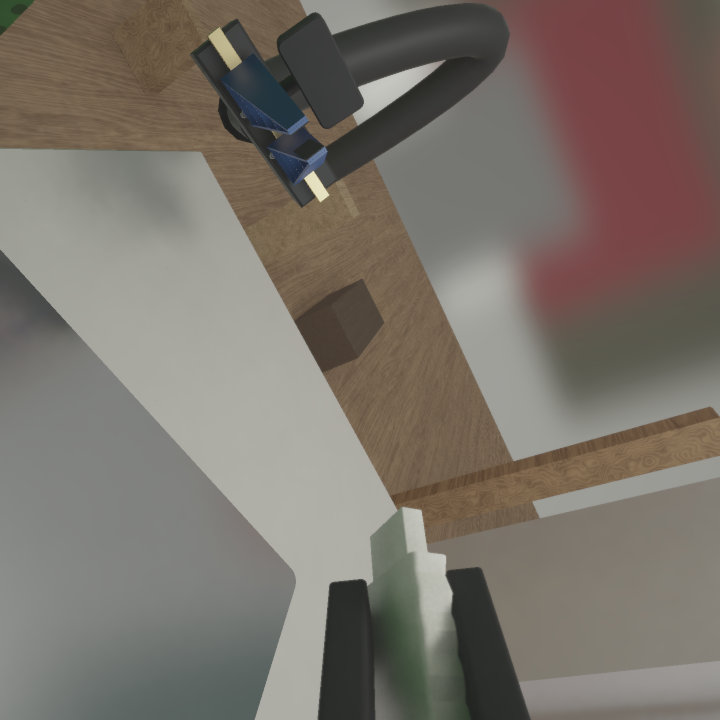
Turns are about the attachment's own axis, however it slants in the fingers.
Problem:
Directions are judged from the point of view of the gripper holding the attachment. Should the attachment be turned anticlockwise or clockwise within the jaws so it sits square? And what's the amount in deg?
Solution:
Anticlockwise, 31.0°
